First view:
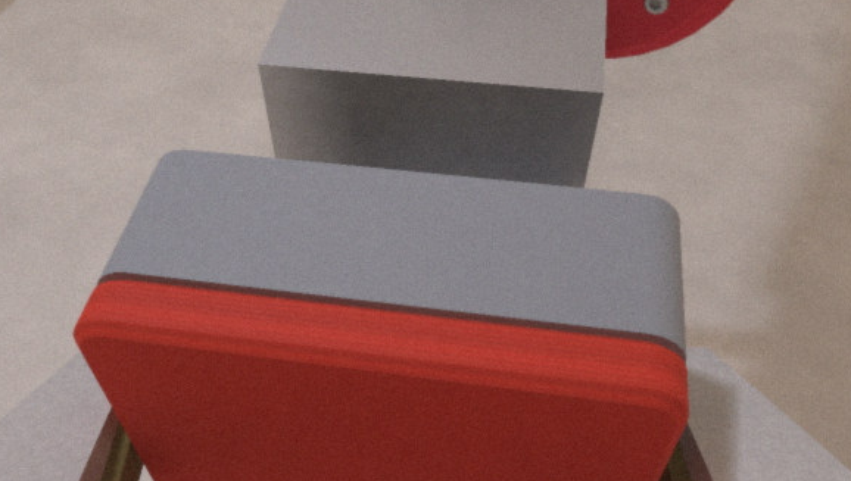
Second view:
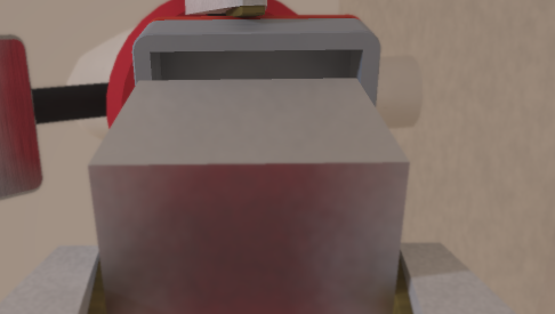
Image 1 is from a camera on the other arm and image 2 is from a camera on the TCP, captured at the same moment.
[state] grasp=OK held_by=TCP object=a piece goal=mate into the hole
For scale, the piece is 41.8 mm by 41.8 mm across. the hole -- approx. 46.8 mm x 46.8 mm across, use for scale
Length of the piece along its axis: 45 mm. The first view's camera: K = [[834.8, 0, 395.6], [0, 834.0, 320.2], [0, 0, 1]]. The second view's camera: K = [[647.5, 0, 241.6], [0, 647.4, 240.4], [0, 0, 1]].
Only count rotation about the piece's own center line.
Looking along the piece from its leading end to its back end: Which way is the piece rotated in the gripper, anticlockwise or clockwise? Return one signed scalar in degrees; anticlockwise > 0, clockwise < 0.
0
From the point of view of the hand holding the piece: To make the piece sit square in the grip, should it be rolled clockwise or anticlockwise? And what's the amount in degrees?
0 degrees
